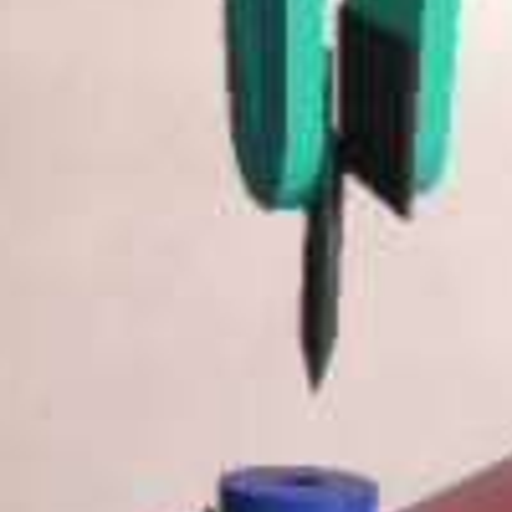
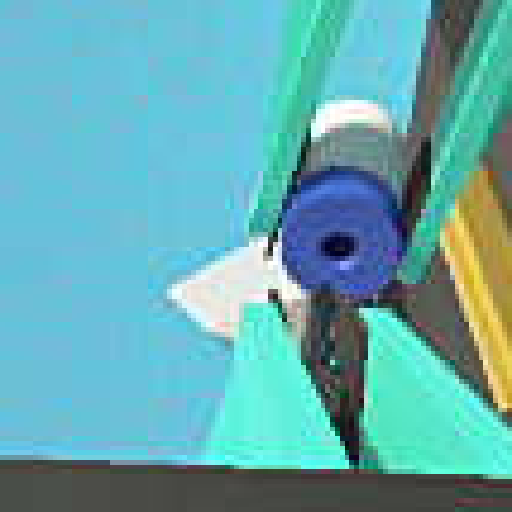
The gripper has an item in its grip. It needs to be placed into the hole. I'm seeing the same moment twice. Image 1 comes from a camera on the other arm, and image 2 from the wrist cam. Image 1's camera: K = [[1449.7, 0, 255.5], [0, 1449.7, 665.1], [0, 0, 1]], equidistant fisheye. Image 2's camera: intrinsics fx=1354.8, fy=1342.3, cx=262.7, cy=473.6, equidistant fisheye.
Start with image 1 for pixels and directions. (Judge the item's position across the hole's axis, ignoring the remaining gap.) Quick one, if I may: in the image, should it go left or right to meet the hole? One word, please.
left

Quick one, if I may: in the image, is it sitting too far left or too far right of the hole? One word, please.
right

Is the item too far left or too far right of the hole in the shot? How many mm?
Right, 1 mm
